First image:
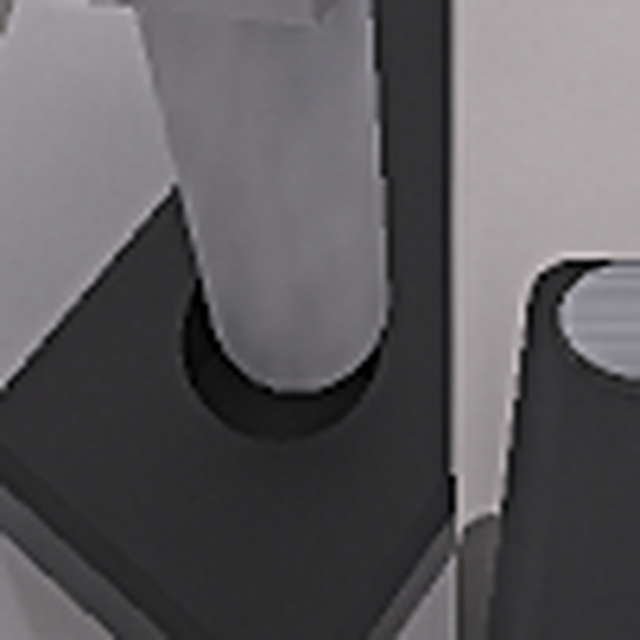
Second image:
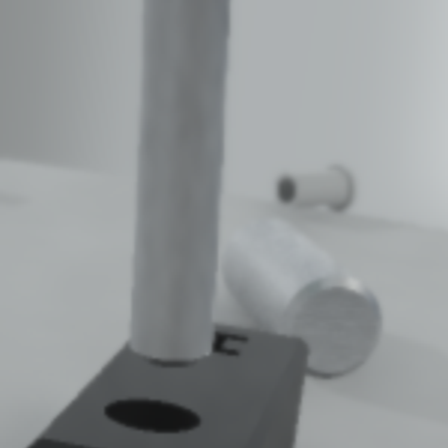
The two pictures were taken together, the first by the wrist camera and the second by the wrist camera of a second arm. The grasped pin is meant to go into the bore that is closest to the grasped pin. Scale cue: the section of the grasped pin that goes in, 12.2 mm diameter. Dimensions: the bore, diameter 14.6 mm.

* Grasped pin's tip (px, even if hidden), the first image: (301, 305)
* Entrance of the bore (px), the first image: (282, 334)
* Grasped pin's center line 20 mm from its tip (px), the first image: (284, 198)
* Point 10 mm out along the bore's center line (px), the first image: (283, 288)
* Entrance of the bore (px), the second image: (152, 415)
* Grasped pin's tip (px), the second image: (170, 357)
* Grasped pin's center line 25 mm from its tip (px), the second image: (179, 190)
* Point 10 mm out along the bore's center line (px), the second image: (160, 351)
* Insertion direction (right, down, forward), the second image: [-0.07, 0.96, 0.27]
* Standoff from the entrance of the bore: 9.3 mm
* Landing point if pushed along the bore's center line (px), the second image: (162, 417)
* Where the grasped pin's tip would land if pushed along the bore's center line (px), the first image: (299, 347)

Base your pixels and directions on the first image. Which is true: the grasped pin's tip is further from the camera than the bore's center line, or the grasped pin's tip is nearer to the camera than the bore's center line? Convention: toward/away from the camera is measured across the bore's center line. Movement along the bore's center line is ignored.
Nearer

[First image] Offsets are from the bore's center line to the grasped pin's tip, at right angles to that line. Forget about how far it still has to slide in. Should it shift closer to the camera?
No

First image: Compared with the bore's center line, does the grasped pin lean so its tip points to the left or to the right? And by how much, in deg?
3.8° right

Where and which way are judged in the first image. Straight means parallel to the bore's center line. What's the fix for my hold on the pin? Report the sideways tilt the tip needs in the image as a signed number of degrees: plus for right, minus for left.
-3.8°

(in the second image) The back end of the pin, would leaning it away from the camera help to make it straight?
Yes

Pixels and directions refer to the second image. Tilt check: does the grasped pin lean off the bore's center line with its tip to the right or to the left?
Right
